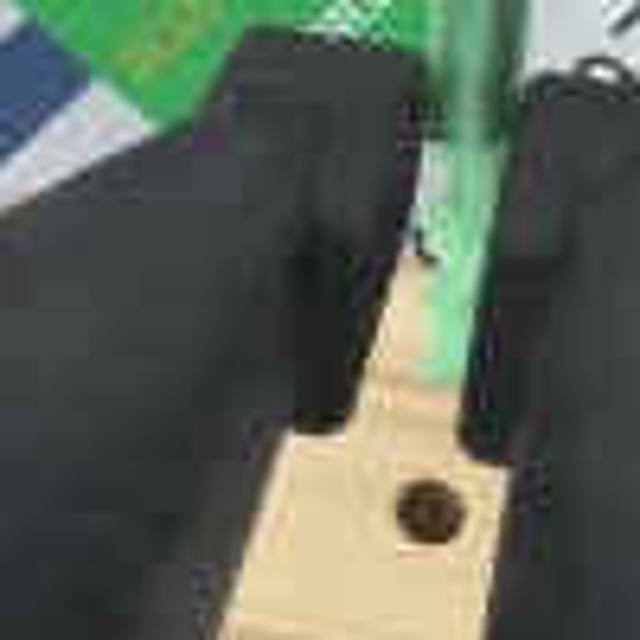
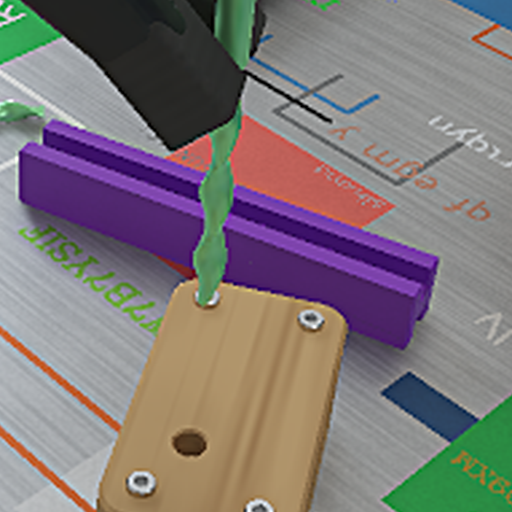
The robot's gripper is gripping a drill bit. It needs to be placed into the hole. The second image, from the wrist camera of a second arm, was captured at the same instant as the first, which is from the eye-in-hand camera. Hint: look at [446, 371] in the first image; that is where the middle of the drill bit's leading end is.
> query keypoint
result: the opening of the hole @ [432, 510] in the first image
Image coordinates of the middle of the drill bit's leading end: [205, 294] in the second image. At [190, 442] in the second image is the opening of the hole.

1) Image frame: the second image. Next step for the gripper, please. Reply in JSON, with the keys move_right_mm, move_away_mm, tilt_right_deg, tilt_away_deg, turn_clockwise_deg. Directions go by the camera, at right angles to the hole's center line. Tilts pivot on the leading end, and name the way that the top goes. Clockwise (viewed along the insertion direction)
{"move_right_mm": 0.0, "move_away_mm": 0.1, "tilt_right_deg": 0, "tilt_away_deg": 0, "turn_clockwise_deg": 0}
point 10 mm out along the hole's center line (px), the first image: [436, 462]
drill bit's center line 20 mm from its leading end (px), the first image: [459, 234]
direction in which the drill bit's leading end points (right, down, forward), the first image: [-0.03, 0.38, 0.93]
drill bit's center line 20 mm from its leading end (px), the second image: [218, 165]
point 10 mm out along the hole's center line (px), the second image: [195, 390]
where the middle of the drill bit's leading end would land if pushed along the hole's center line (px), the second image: [190, 443]
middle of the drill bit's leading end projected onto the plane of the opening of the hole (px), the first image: [432, 510]
